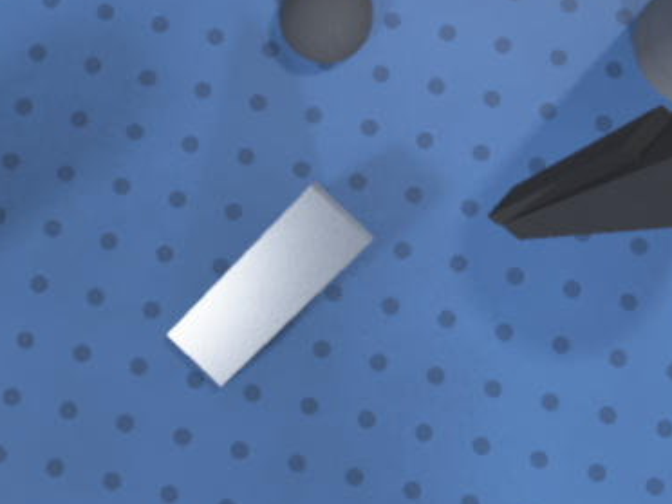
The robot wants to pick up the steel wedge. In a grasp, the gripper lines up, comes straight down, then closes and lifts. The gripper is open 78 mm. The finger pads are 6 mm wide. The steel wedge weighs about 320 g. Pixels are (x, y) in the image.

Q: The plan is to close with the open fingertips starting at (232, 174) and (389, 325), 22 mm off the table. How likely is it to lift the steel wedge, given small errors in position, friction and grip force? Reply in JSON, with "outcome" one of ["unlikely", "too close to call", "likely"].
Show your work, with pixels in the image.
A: Way in: clear.
The fingers overlap it by 11 mm from their tips.
Width at the pads: 27 mm
Once gripped, the pads press on it head-on.
Weight: about 320 g
Center of mass: (280, 272), 11 mm horizontally from the middle of where it's gripped
The pads can hold that.
Answer: {"outcome": "likely"}
